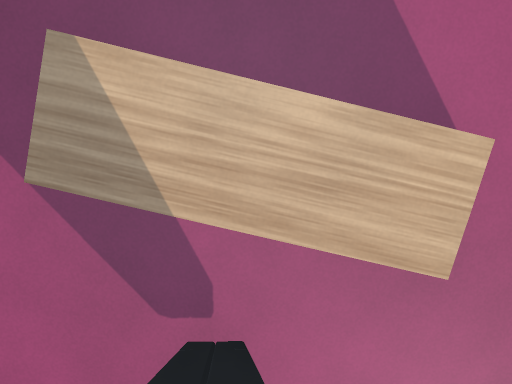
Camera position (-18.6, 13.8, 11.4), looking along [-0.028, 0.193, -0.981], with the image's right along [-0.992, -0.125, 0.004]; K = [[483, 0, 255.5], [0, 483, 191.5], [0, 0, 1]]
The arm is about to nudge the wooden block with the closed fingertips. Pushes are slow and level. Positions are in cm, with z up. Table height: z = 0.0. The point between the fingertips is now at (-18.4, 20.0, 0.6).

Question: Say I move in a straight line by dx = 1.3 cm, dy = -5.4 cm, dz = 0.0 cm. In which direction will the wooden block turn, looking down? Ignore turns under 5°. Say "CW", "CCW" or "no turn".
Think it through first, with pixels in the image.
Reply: The push goes from (215, 355) to (182, 127).
In the image, it goes mostly up.
The center of mass is at (257, 155).
The push's line passes left of the center of mass.
Pushing up, left of the center of mass, turns it clockwise.
Answer: CW
